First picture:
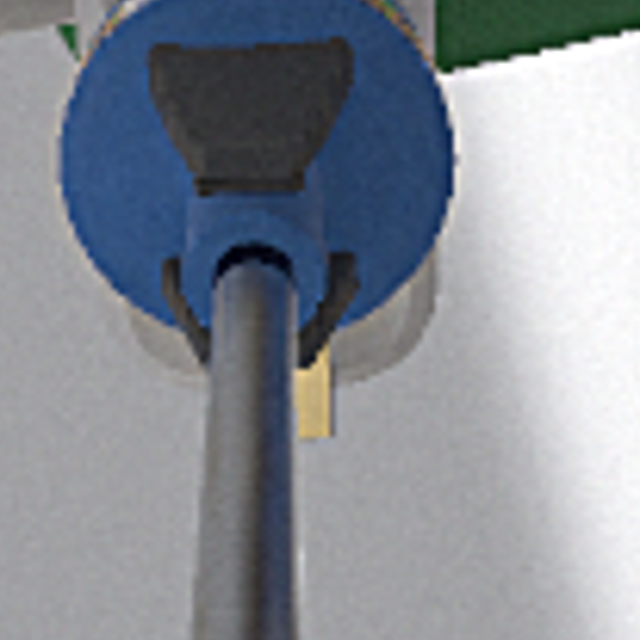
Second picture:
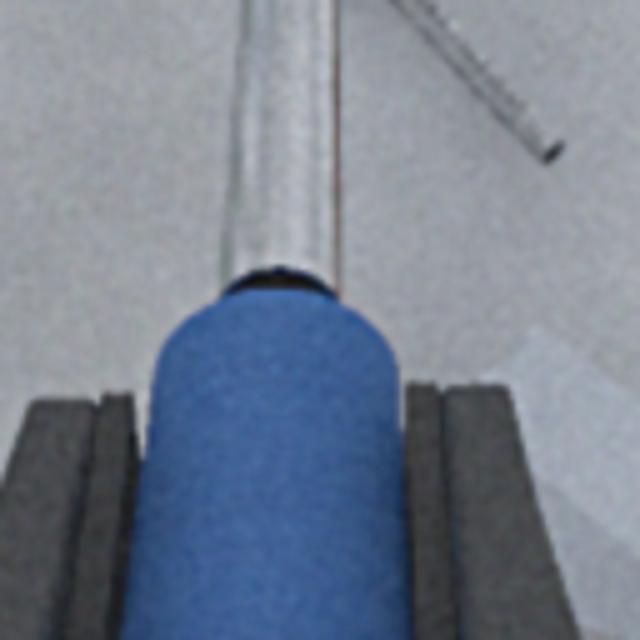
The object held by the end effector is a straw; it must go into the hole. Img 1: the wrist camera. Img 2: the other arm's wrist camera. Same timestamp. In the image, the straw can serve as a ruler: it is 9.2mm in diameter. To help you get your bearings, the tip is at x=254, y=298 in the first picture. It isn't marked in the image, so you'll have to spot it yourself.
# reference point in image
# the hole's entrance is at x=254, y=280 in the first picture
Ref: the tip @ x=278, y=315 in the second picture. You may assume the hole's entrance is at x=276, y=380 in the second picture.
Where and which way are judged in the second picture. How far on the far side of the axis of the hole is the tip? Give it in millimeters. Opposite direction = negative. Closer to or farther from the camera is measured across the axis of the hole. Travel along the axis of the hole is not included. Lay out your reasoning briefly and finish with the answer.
The second picture: tip at x=278, y=315, hole at x=276, y=380
The first picture: tip at x=254, y=298, hole at x=254, y=280
Let g be the gap along the axis, d the offset away from the second picture's camera, and s the offset to the right in the second picture
s ≈ 0.0 mm
In the second picture it looks 4.1 mm out along the axis: 0.75 g - 0.67 d = 4.1
In the first picture it looks 0.0 mm across the axis (right is positive): 0.99 d + 0.13 s = 0.0
Solving: g = 5.5 mm, d = 0.0 mm
Answer: 0.0
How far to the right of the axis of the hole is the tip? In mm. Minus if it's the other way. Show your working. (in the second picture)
Tip at x=278, y=315, hole at x=276, y=380
Gap along the axis ≈ 5.5 mm
Pushed straight in, it lands at x=276, y=380
Its miss has a component of 0.0 px left
Scale that way ≈ 14.64 px/mm
Offset = 0.0 / 14.64 = 0.0 mm
Answer: 0.0
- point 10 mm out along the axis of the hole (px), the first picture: x=253, y=314
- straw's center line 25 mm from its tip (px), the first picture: x=251, y=394
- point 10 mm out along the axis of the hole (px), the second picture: x=280, y=266
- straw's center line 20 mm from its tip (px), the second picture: x=285, y=122
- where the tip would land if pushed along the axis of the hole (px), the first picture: x=254, y=280
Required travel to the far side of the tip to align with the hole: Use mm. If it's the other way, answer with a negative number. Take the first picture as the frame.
0.0
